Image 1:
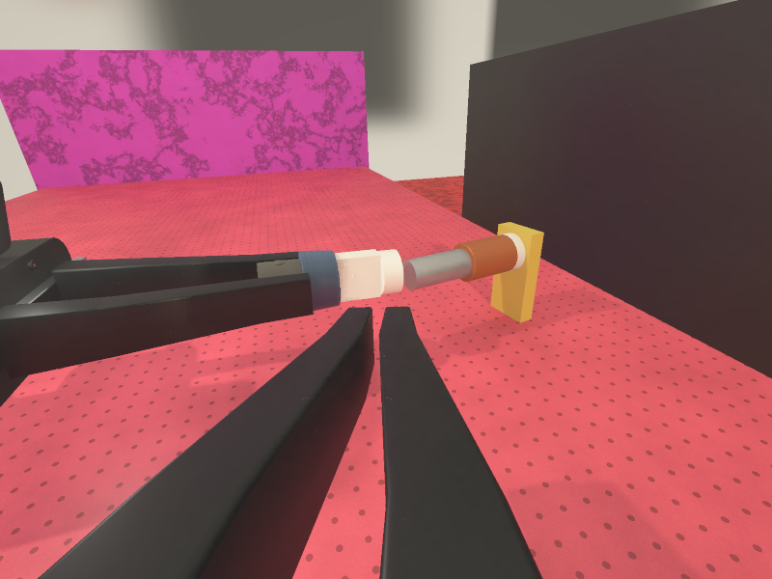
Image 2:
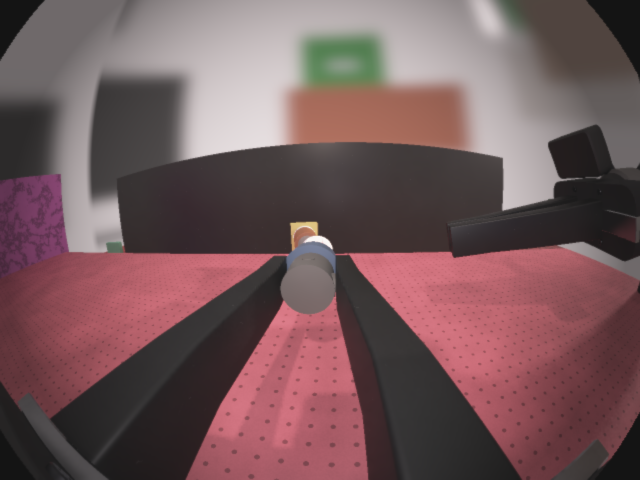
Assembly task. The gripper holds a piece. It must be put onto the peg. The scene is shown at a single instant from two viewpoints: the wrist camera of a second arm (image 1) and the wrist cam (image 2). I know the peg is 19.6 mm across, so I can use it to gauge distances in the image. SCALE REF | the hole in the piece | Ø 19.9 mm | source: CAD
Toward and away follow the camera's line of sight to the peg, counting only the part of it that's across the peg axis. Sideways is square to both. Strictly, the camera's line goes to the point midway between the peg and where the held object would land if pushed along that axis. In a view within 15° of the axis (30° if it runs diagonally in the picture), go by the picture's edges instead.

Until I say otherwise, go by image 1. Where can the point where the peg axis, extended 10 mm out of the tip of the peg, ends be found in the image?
(394, 278)
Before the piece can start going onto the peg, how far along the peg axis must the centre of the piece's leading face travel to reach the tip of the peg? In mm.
10 mm
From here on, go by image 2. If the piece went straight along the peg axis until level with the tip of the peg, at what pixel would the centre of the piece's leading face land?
(315, 248)
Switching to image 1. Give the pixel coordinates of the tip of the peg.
(408, 275)
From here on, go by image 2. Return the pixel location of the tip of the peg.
(311, 256)
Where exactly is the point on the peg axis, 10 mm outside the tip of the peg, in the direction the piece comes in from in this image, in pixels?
(312, 259)
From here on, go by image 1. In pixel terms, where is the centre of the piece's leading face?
(396, 270)
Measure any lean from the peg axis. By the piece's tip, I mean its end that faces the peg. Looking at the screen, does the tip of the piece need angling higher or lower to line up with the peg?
Higher
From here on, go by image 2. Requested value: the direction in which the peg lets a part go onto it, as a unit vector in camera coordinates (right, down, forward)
[-0.11, -0.23, 0.97]
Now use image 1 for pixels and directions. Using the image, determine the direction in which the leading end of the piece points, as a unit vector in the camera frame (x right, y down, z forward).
[0.96, -0.12, 0.27]
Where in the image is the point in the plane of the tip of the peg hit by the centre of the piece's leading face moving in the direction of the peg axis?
(411, 267)
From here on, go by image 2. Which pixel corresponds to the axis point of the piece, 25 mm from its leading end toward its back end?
(314, 260)
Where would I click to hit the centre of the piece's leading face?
(316, 251)
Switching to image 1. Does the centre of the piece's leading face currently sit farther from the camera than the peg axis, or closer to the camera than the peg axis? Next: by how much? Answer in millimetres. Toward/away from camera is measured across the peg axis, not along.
6 mm closer
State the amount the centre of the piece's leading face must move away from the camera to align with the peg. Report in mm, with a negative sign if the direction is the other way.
6
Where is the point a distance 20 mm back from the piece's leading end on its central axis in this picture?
(364, 274)
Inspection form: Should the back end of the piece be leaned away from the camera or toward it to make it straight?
The back end should be leaned 8° toward the camera.
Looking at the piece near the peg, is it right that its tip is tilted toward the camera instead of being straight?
Yes
